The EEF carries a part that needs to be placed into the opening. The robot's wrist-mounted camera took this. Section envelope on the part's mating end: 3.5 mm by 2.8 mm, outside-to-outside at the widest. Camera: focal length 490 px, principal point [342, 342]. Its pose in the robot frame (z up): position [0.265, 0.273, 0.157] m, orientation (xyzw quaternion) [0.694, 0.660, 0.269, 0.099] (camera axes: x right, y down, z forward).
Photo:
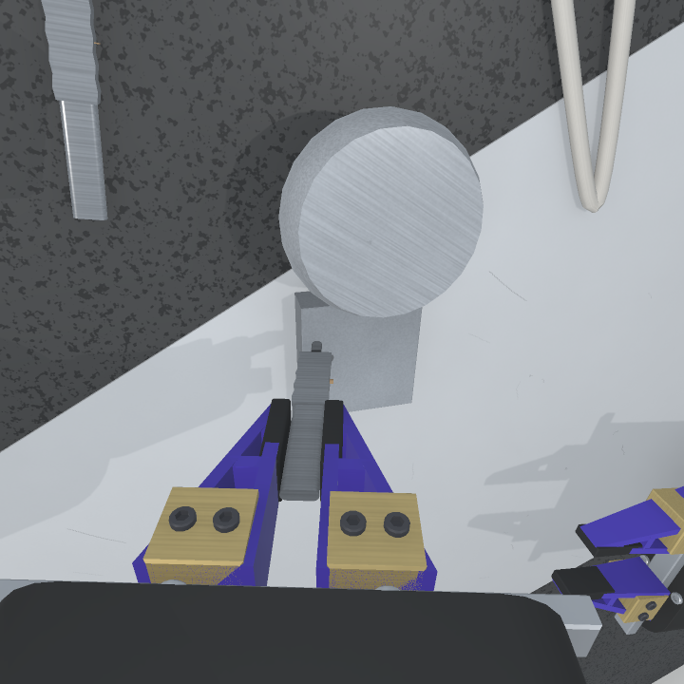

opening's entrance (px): [328, 358]
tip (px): [317, 342]
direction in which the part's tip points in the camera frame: [0.02, -0.51, 0.86]
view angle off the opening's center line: 34°
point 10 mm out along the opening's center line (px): [334, 373]
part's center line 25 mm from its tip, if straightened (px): [333, 383]
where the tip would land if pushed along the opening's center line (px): [316, 341]
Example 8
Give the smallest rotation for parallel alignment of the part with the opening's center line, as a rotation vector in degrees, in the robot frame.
[-15, 0, 0]
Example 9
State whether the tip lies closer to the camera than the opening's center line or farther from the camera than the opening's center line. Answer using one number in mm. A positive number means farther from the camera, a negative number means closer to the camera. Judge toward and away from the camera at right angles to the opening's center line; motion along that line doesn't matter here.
-8.4
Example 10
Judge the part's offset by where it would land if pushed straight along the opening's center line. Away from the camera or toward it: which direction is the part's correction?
Away from the camera.
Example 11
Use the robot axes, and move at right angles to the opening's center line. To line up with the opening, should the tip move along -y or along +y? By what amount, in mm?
4.1 mm +y
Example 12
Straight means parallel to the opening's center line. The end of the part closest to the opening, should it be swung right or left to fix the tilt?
It should be swung left.
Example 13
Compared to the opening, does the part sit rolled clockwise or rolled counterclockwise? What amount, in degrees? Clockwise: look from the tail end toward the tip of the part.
Unclear from this view: somewhere between 14° clockwise and 15° counterclockwise. A closer look or another angle would help.
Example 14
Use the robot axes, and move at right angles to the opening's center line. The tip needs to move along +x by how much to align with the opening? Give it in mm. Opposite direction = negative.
7.5
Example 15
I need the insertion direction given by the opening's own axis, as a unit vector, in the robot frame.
[0.00, 0.00, -1.00]
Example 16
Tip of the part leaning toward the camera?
No
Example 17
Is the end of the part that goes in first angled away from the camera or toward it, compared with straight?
away
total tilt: 15°
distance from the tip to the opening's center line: 8.6 mm
